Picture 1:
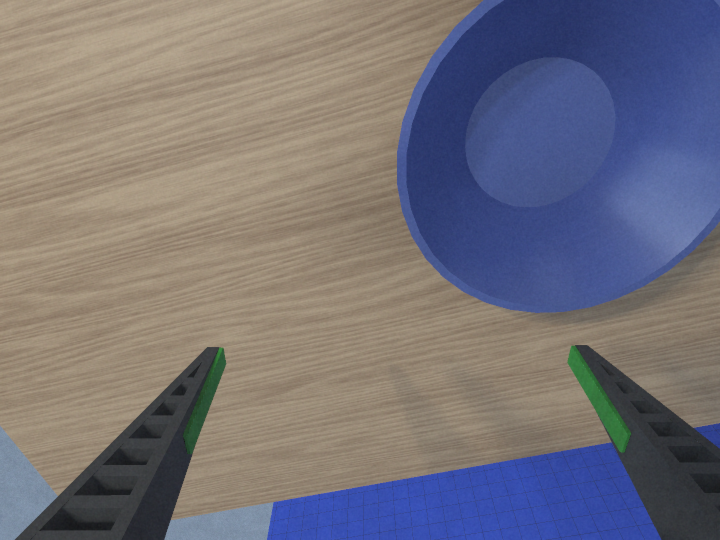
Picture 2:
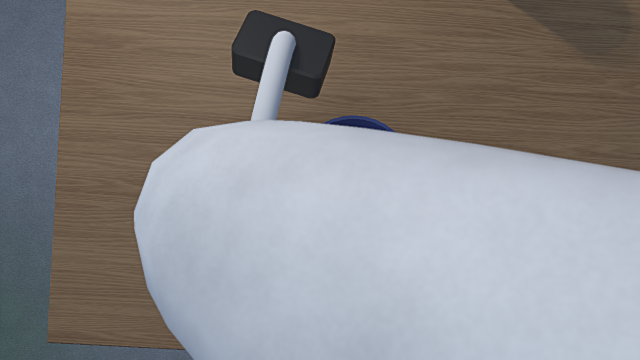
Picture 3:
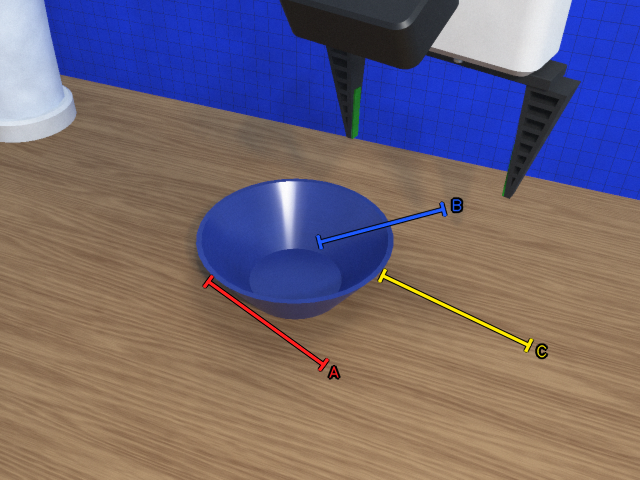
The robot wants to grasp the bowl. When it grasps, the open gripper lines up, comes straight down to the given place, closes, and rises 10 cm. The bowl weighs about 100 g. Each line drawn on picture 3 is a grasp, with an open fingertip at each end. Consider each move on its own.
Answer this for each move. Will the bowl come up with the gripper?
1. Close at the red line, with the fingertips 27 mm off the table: No
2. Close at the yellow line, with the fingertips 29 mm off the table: No
